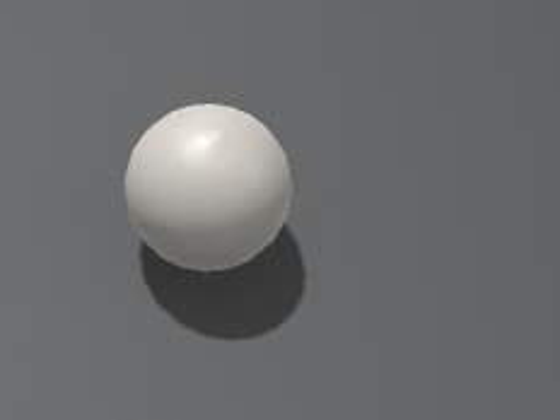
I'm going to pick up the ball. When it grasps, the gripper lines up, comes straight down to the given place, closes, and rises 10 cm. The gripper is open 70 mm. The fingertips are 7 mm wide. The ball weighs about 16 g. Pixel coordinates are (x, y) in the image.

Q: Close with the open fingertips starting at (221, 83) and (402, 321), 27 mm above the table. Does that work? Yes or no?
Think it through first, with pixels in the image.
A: Way in: clear.
The fingers overlap it by 6 mm from their tips.
They only catch its edge, so the first finger pushes it aside.
Answer: No
